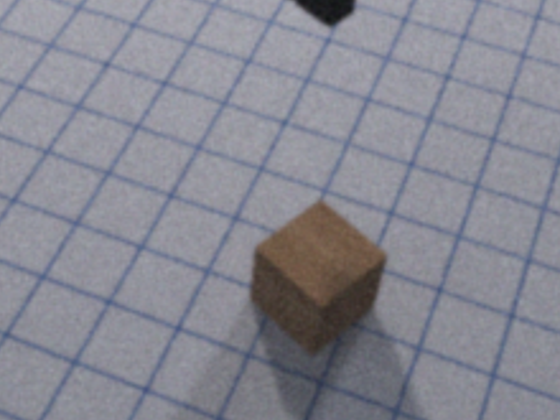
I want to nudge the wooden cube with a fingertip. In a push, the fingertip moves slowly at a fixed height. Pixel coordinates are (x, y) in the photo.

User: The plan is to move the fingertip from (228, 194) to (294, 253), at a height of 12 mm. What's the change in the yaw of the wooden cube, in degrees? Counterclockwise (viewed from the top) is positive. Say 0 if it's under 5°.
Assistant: 0
